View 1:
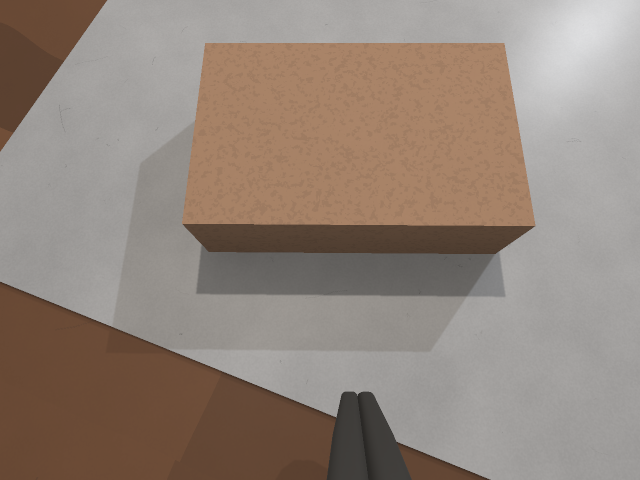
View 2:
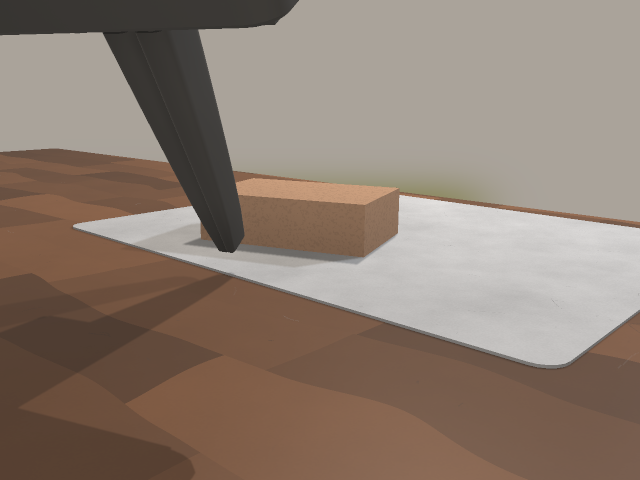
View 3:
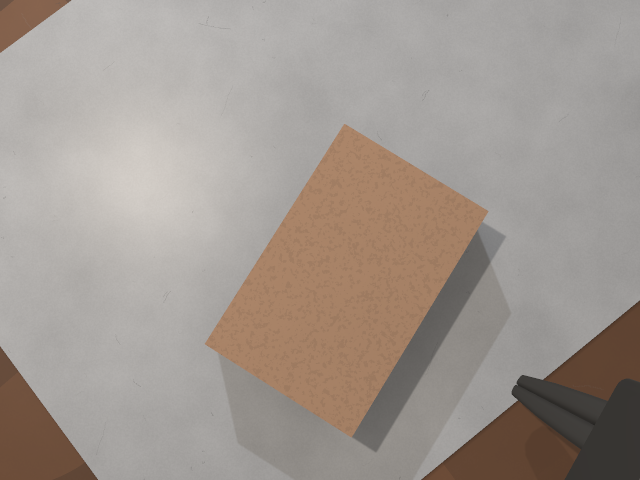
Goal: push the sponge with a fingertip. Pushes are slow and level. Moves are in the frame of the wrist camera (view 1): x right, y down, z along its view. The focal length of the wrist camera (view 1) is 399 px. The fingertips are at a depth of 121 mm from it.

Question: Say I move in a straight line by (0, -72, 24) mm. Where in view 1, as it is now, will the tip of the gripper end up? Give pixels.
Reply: (350, 183)

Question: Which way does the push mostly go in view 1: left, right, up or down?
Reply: up

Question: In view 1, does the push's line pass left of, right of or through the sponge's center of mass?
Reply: Through it

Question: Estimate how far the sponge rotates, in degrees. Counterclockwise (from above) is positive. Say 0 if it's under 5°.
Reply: 0
